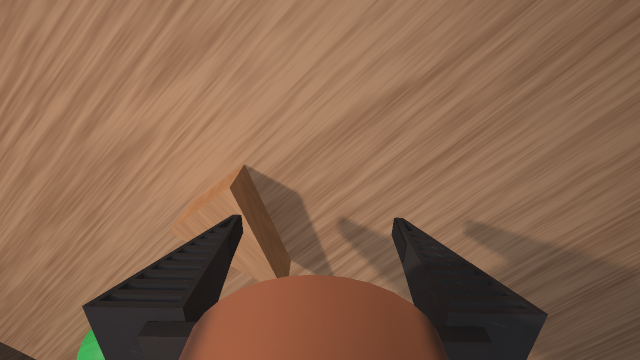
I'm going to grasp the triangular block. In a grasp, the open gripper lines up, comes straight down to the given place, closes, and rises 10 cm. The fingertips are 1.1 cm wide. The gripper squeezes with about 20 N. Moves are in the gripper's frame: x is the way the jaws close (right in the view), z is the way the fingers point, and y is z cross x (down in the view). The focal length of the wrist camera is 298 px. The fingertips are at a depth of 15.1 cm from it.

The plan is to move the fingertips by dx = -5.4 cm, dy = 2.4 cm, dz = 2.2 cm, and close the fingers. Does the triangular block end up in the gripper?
Yes

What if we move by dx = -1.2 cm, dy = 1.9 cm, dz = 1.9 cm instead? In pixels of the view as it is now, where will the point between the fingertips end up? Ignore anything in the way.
(297, 233)

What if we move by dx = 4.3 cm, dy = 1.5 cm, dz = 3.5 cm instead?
(386, 215)
